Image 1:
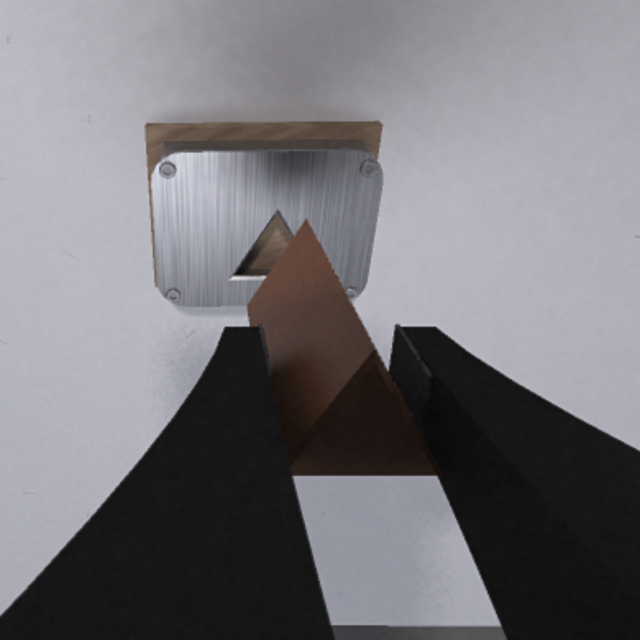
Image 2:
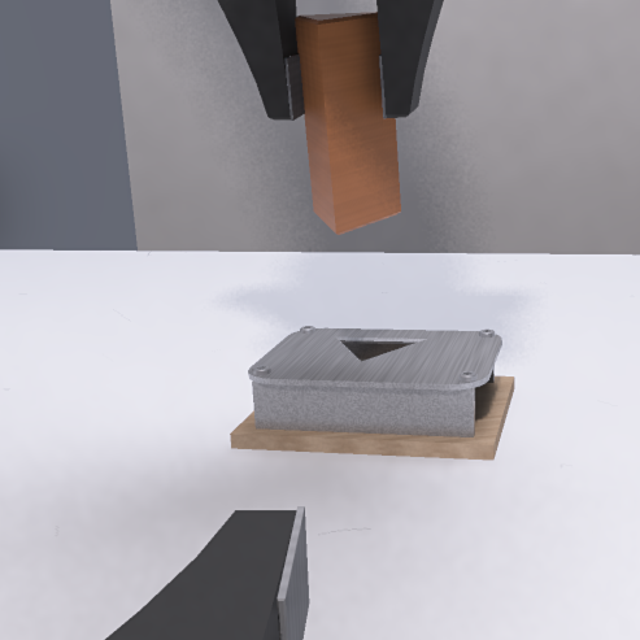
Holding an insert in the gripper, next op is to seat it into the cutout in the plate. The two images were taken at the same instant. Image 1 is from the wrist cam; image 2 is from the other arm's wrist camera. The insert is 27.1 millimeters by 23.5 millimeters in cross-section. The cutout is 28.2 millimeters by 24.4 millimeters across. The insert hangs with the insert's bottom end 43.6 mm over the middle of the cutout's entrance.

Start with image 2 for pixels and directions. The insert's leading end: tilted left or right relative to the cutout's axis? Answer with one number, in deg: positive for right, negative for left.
2
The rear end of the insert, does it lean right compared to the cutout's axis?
No
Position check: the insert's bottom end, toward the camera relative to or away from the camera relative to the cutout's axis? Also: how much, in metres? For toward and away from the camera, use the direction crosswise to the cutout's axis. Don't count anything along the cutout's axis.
Toward, 0.0199 m
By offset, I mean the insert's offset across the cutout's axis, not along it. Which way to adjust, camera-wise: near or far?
Far.
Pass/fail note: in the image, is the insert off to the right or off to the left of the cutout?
Off to the left
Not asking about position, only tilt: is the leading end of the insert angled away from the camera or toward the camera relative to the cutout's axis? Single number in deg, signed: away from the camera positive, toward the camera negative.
7
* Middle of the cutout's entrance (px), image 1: (275, 257)
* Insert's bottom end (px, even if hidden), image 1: (301, 276)
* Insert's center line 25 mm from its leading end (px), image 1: (321, 328)
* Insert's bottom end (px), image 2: (350, 221)
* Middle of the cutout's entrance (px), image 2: (374, 345)
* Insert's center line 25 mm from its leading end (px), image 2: (343, 135)
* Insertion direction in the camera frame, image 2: [0.03, 0.96, 0.27]
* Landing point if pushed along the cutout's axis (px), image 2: (357, 363)
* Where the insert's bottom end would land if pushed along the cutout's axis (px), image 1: (279, 201)
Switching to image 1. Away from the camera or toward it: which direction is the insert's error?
Toward the camera.
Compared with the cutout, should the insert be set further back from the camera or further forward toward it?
Further back
